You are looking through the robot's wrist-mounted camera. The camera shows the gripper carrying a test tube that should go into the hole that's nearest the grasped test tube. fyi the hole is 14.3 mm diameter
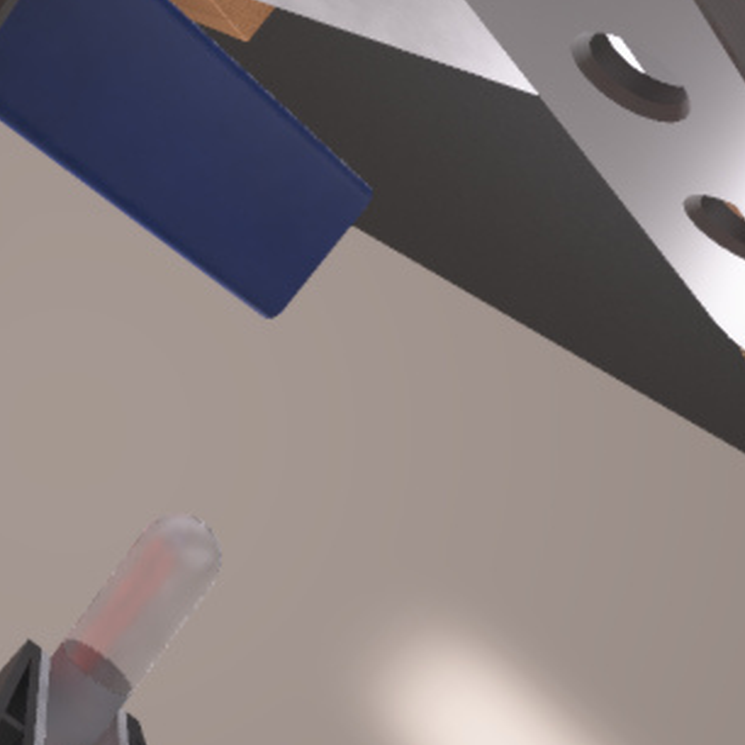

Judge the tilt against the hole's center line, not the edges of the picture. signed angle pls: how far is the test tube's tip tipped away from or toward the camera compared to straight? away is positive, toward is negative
+3.3°
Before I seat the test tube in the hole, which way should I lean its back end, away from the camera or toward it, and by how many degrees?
Away from the camera, by 3.3 degrees.
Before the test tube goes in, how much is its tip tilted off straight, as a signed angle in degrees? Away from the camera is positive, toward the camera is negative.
+3.3°
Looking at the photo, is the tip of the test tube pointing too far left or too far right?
It's pointing too far left.
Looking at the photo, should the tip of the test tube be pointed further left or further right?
It should be pointed further right.
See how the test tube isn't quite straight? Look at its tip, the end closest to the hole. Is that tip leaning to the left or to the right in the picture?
Left
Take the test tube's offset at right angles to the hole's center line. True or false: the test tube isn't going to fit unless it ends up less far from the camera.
True
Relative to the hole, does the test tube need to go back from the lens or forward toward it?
Forward toward the lens, 9.3 mm.
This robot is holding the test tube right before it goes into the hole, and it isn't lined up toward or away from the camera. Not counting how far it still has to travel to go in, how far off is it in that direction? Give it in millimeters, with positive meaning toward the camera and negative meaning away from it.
-9.3 mm
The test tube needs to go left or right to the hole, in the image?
Right
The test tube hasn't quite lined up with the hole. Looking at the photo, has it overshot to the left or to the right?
It has overshot to the left.
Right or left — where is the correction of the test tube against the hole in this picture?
Right
